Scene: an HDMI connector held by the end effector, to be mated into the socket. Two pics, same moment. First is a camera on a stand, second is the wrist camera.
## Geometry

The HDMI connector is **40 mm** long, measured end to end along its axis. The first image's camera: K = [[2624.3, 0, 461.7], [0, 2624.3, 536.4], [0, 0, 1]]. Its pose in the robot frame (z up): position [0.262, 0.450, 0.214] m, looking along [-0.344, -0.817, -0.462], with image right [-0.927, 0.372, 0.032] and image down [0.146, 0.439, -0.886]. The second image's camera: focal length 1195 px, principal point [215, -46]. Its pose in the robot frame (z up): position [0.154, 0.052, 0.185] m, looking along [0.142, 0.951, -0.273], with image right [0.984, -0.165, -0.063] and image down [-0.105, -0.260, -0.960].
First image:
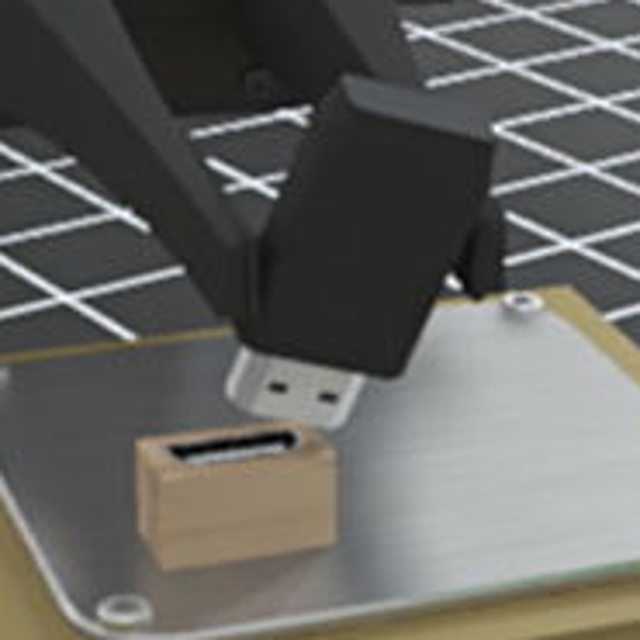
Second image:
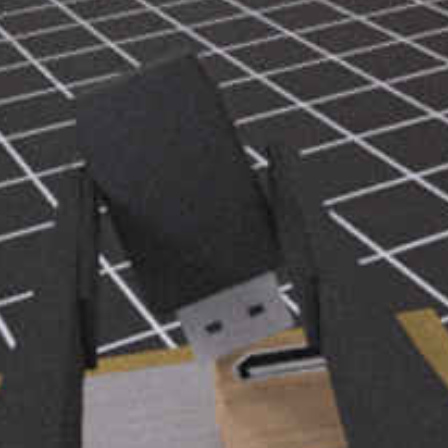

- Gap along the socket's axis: 0.0039 m
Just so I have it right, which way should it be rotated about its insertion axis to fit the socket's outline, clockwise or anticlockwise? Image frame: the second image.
Anticlockwise
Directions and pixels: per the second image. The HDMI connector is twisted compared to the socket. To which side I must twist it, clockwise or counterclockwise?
Counterclockwise
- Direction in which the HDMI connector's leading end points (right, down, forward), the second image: [0.38, 0.92, 0.08]
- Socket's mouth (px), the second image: [289, 360]
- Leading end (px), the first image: [286, 410]
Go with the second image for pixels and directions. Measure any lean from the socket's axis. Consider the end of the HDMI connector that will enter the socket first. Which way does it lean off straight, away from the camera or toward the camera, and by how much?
Toward the camera, 10.8°
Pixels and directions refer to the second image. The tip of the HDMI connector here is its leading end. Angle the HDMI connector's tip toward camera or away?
away
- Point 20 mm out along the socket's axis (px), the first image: [234, 283]
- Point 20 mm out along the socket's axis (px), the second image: [282, 231]
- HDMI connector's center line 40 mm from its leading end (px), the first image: [419, 111]
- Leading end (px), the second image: [246, 340]
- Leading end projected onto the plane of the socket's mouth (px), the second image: [247, 365]
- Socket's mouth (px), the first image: [235, 447]
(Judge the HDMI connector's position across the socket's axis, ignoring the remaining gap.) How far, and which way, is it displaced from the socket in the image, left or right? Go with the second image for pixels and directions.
5.8 mm left
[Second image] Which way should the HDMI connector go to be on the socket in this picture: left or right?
right
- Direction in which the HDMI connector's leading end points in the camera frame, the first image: [-0.39, 0.76, 0.52]
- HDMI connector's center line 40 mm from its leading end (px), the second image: [133, 75]
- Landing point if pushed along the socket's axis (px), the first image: [285, 442]
